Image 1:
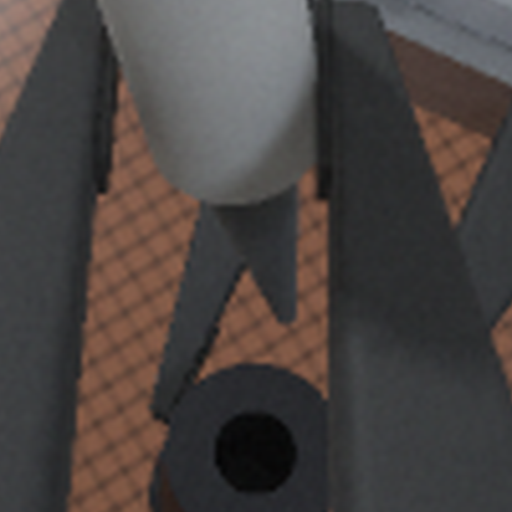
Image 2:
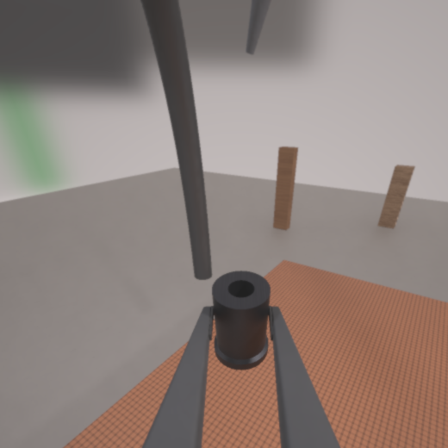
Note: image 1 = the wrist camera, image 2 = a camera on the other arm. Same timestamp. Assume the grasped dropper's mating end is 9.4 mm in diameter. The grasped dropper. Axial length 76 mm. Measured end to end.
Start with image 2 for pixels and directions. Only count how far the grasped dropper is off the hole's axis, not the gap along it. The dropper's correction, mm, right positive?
-1.9 mm
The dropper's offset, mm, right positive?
1.9 mm
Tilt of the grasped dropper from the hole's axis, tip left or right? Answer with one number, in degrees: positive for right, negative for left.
-15.2
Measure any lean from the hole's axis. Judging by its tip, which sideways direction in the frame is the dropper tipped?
Left
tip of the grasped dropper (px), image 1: (286, 316)
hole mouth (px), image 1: (255, 452)
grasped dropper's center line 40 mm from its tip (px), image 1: (221, 68)
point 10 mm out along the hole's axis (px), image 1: (261, 438)
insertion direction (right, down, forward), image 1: [-0.04, 0.40, 0.91]
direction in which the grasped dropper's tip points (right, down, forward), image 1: [0.15, 0.57, 0.81]
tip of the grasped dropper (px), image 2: (249, 53)
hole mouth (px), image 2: (241, 288)
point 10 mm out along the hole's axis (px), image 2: (241, 268)
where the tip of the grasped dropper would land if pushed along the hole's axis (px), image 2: (245, 287)
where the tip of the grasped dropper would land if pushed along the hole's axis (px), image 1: (238, 453)
